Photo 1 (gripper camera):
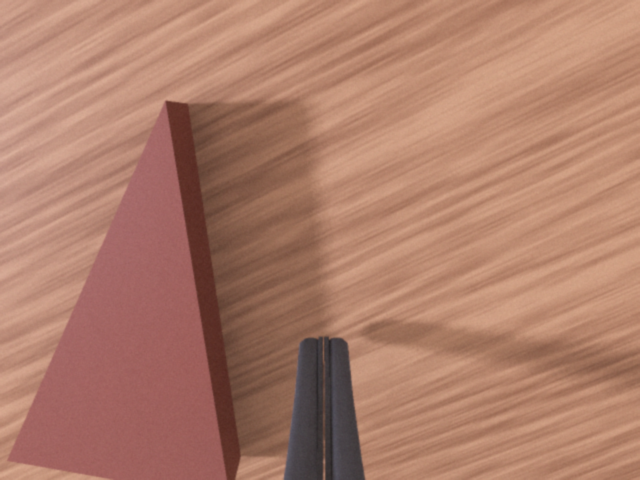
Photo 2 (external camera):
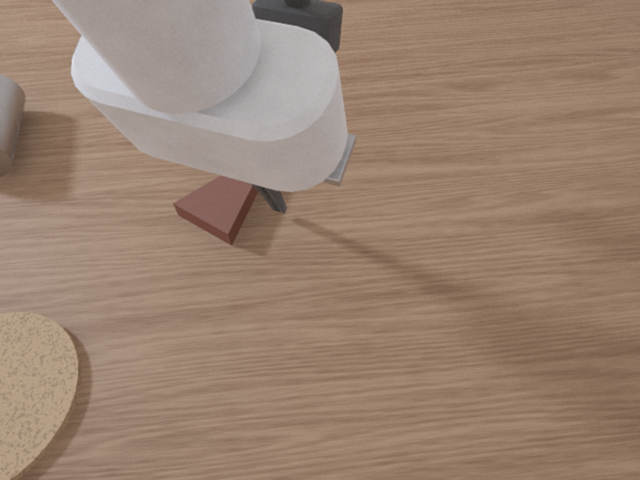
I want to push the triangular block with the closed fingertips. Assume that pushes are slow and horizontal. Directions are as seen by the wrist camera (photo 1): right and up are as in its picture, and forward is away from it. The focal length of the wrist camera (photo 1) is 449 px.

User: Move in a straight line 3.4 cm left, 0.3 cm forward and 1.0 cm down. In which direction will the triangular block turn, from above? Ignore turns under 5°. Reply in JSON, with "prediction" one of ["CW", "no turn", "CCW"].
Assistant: {"prediction": "CW"}

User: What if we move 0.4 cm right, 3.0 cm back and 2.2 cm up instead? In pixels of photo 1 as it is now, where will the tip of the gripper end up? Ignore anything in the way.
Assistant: [358, 232]
